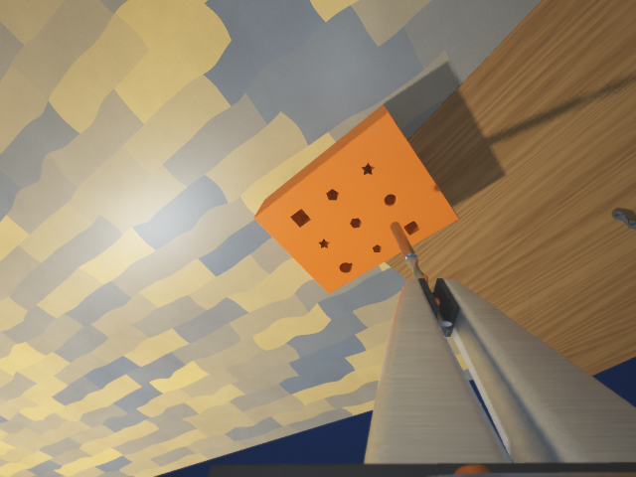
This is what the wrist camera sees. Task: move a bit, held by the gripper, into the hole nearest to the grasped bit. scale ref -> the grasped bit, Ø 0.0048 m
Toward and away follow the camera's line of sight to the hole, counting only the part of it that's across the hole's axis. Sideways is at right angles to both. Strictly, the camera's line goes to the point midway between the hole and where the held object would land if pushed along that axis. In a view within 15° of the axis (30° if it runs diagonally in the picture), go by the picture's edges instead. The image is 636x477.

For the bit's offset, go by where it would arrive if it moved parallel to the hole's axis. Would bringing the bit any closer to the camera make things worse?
No
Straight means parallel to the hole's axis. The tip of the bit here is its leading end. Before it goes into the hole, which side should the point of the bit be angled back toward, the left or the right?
It should be angled back toward the right.
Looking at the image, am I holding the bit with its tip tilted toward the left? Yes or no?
Yes
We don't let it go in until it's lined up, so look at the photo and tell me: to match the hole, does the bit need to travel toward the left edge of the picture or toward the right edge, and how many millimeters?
Toward the right edge, 1.7 mm
